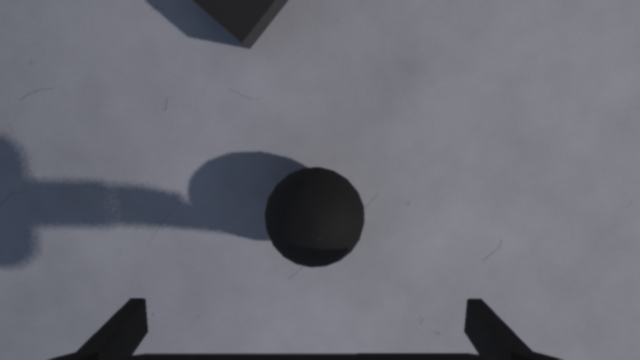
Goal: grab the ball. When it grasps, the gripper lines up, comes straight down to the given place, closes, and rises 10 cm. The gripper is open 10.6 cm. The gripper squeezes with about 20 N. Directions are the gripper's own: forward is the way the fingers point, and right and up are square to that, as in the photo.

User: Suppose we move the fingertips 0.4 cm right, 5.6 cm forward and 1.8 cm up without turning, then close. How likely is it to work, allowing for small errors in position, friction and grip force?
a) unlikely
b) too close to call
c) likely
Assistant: c

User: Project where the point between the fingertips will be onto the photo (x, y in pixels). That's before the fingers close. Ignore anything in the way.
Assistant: (316, 214)

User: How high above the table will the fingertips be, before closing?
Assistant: 1.4 cm

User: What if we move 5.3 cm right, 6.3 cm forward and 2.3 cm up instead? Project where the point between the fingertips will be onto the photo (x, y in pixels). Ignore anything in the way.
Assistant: (419, 202)

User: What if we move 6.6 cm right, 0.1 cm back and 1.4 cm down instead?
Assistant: (502, 354)

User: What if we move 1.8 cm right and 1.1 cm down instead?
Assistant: (361, 344)

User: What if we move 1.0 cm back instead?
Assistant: (307, 331)

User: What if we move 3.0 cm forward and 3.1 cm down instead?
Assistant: (307, 343)
